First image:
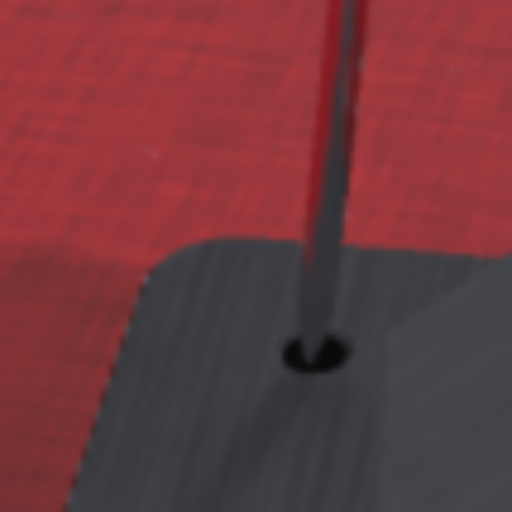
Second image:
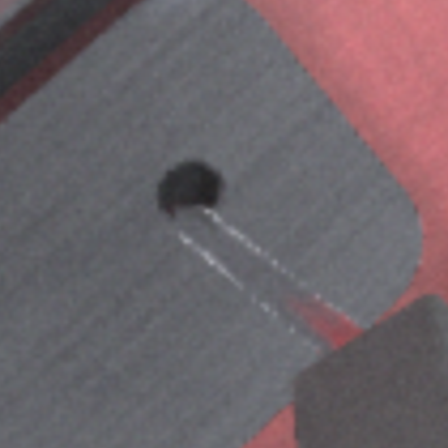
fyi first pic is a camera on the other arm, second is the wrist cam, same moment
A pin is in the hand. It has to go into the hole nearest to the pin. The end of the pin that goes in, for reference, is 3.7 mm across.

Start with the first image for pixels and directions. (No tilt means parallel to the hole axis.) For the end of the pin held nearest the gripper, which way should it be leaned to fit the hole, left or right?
left
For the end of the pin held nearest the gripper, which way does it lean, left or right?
right
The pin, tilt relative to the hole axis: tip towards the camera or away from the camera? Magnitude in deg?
3° towards
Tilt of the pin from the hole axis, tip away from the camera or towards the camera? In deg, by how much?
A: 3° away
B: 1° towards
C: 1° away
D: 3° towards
D
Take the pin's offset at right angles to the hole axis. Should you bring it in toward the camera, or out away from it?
Out away from it
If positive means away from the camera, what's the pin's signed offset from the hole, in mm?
-2.1 mm
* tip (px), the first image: (309, 362)
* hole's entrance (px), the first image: (314, 349)
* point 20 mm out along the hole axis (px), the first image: (312, 180)
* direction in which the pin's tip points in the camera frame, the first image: [-0.14, 0.88, 0.46]
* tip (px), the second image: (175, 208)
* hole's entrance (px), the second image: (191, 194)
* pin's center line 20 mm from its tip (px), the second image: (254, 271)
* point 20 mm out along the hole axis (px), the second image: (249, 253)
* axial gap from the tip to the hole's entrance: 0.2 mm
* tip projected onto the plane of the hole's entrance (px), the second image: (175, 208)
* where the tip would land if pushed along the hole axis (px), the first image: (309, 364)
